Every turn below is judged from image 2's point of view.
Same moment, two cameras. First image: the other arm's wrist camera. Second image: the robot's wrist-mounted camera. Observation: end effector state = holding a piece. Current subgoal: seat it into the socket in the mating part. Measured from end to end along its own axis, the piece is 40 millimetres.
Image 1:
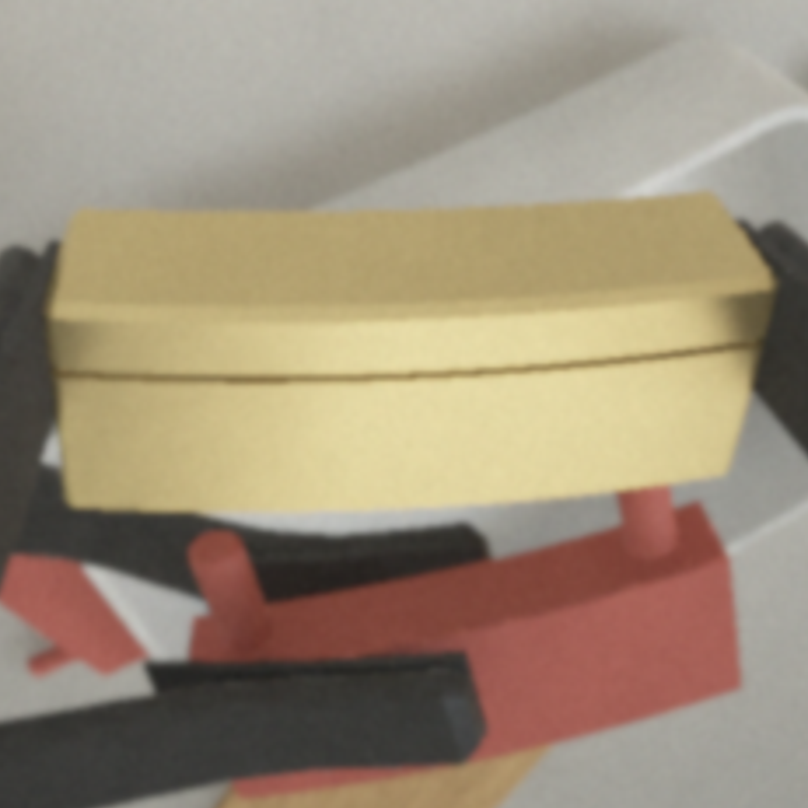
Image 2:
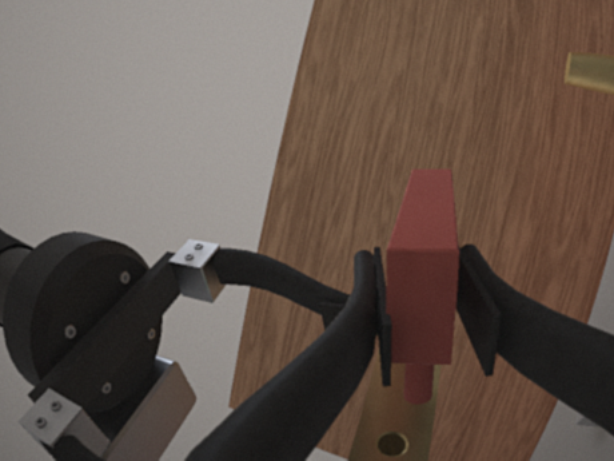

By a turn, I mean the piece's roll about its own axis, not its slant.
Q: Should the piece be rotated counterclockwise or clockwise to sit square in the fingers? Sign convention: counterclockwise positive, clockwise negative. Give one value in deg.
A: 11
